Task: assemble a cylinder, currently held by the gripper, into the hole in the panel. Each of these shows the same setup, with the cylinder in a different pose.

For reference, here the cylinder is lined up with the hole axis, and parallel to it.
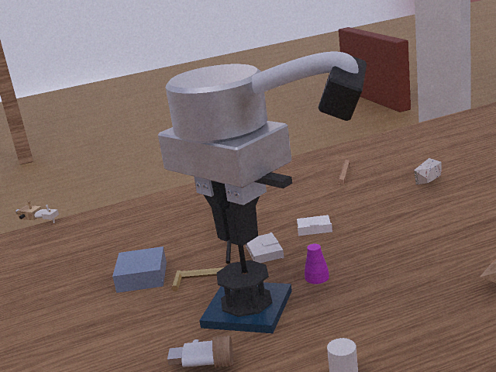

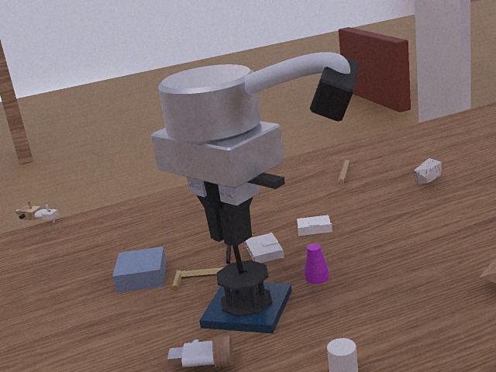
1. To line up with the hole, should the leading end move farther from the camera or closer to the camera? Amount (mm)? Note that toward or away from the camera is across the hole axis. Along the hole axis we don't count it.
farther, 1.3 mm

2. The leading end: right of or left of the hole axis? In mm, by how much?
left, 2.9 mm

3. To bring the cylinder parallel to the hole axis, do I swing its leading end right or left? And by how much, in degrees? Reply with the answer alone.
left, 3 deg

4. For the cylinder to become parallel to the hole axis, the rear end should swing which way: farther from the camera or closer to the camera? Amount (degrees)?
closer, 2 deg
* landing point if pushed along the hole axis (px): (241, 273)

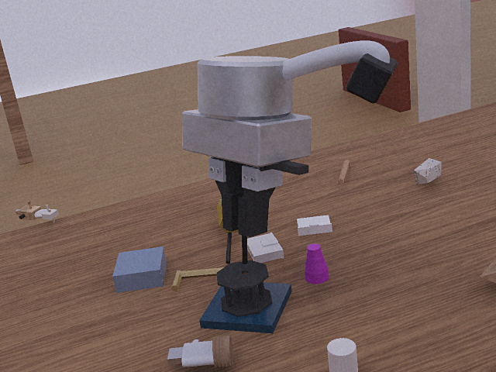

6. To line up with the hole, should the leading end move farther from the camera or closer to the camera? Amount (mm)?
farther, 2.4 mm

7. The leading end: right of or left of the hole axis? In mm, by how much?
right, 1.4 mm

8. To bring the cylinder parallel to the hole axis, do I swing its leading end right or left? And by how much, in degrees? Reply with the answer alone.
right, 6 deg

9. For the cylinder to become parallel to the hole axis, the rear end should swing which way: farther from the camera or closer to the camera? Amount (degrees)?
farther, 7 deg
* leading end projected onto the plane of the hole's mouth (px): (246, 273)

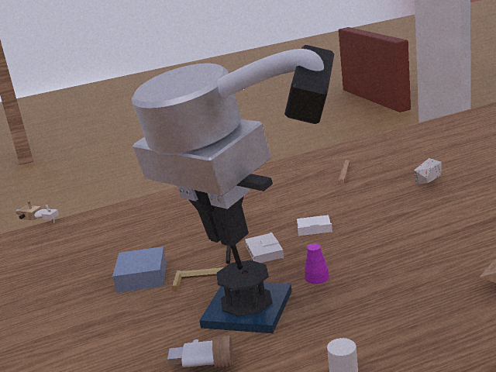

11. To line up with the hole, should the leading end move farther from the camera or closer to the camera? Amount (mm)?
farther, 2.5 mm

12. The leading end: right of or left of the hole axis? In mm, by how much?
left, 3.0 mm

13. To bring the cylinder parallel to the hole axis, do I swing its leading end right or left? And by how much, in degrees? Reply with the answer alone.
left, 7 deg

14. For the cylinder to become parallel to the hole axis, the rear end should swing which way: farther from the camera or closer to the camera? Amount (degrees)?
farther, 5 deg
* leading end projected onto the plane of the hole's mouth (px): (241, 274)

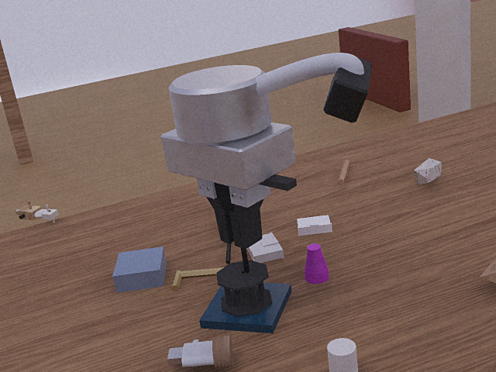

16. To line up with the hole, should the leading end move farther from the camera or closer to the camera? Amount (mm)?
farther, 0.9 mm

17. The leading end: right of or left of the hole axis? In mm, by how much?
right, 2.1 mm

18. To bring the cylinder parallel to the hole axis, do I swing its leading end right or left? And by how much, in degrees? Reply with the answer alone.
left, 1 deg

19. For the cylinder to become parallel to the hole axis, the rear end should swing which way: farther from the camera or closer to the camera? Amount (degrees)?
farther, 6 deg
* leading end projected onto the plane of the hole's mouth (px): (247, 272)

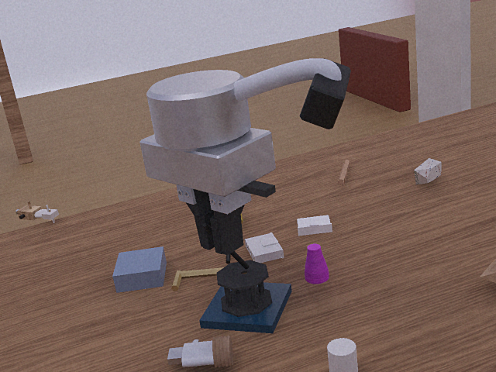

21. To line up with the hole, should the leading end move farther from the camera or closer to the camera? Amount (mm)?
farther, 2.6 mm

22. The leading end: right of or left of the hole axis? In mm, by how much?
right, 2.7 mm

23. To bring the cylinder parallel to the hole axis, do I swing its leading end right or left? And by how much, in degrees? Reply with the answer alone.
left, 27 deg

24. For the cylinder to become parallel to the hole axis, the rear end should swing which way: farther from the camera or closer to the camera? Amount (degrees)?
farther, 17 deg
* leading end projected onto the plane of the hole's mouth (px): (248, 273)

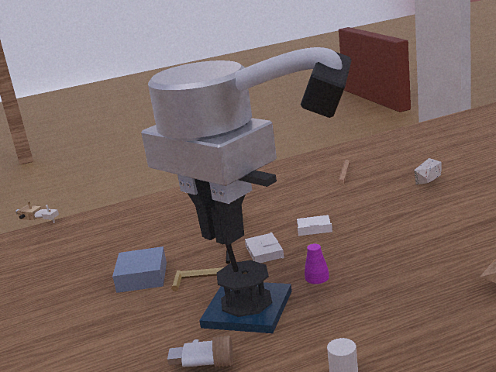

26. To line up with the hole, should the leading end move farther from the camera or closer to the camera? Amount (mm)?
farther, 6.8 mm

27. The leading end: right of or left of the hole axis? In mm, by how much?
left, 6.7 mm

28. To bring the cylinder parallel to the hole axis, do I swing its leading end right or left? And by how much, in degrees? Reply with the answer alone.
left, 7 deg

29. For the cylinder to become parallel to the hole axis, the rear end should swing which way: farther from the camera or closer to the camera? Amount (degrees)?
closer, 1 deg
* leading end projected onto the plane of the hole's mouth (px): (237, 277)

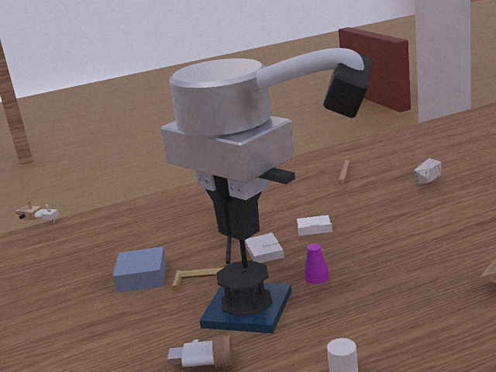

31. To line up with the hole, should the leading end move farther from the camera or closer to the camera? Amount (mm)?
closer, 0.8 mm

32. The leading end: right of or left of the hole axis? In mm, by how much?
right, 1.2 mm

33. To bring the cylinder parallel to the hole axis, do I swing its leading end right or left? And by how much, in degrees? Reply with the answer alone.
right, 1 deg

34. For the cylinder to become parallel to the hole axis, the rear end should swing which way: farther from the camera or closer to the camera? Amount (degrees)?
closer, 1 deg
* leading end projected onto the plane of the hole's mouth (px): (246, 271)
